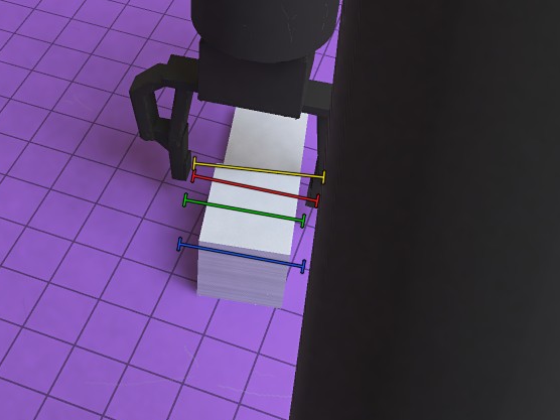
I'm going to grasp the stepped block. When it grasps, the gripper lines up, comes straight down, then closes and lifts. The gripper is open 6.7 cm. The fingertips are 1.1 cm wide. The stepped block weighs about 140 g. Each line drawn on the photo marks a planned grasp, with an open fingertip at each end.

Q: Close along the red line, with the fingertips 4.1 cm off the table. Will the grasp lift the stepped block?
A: Yes
